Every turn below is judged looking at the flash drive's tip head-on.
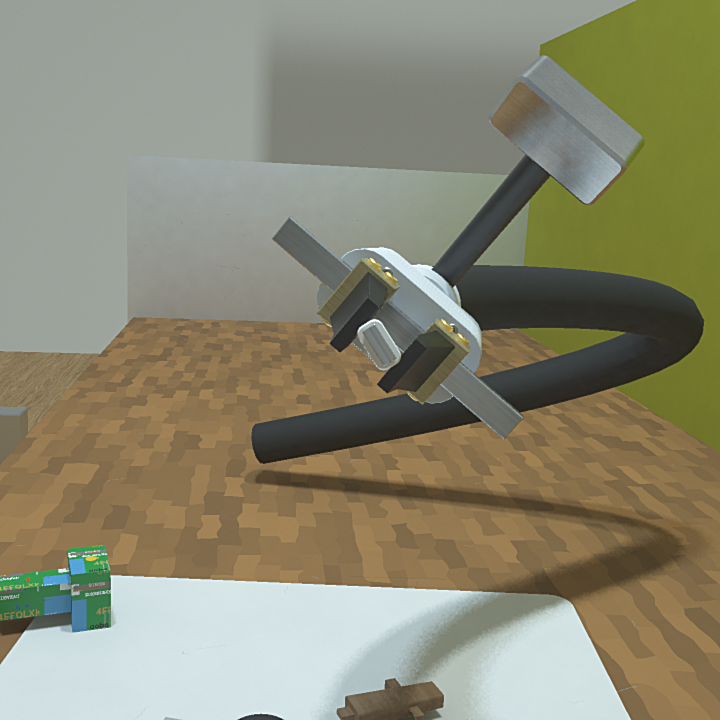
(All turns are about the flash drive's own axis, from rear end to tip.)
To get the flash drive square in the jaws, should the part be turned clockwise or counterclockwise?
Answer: Counterclockwise
